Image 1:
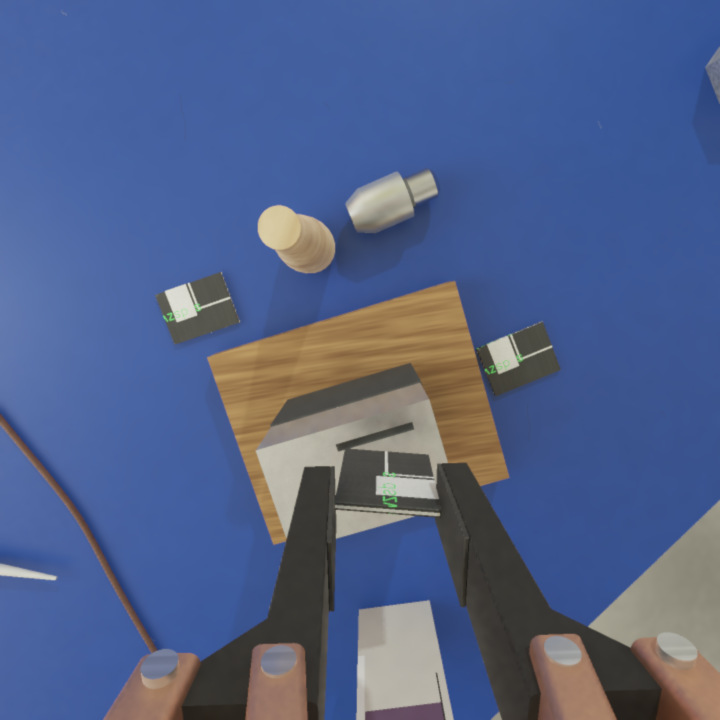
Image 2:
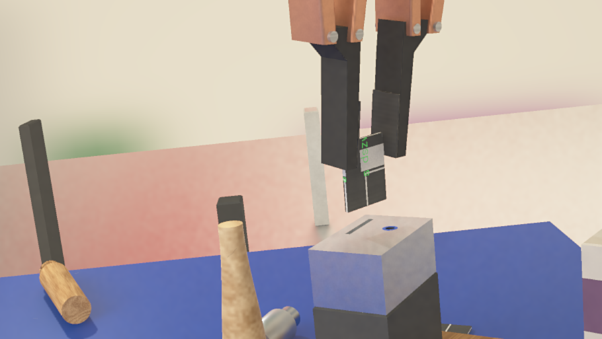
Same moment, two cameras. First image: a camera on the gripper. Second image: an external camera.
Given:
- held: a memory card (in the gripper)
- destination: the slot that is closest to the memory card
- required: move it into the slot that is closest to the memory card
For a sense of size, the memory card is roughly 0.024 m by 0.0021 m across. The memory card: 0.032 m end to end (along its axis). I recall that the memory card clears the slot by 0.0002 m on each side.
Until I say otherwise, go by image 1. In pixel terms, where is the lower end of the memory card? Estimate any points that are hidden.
(386, 454)
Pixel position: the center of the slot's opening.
(374, 436)
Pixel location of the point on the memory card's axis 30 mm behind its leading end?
(387, 505)
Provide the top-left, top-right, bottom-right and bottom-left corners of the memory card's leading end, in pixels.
(344, 448), (428, 454), (428, 461), (344, 454)
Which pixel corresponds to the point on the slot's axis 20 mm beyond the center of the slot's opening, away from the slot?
(376, 459)
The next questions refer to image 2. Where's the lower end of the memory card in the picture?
(366, 205)
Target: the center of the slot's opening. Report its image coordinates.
(359, 226)
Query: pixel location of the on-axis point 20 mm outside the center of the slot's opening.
(355, 184)
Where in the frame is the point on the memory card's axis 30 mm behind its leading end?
(362, 142)
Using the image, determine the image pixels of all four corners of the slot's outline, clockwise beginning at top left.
(344, 233), (368, 218), (373, 219), (349, 234)
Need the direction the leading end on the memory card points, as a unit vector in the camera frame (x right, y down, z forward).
[0.08, 0.96, 0.27]
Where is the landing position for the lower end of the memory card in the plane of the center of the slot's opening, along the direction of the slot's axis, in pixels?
(368, 225)
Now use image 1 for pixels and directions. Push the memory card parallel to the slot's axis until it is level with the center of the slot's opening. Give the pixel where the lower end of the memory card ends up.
(385, 444)
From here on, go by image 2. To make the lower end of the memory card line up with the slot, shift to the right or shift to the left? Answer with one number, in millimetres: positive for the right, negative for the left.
-3.9
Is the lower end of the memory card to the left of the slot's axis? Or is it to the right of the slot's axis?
right
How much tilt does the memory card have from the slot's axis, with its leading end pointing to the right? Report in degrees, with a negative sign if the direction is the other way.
-1
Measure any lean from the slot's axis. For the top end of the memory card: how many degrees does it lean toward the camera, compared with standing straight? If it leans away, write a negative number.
+4°
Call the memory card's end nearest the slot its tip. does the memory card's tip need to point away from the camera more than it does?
no
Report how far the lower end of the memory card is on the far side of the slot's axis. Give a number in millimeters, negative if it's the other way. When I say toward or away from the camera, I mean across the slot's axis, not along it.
+0.6
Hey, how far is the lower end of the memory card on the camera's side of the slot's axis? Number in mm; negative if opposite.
-0.6
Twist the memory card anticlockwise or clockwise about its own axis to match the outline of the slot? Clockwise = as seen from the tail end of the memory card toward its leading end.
anticlockwise
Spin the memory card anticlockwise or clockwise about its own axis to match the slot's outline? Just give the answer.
anticlockwise
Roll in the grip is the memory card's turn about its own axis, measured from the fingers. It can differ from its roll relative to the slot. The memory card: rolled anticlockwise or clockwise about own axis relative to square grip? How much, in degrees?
clockwise, 4°
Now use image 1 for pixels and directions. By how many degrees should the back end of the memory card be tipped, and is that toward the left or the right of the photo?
2°, toward the right.
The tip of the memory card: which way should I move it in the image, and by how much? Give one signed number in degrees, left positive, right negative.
2°
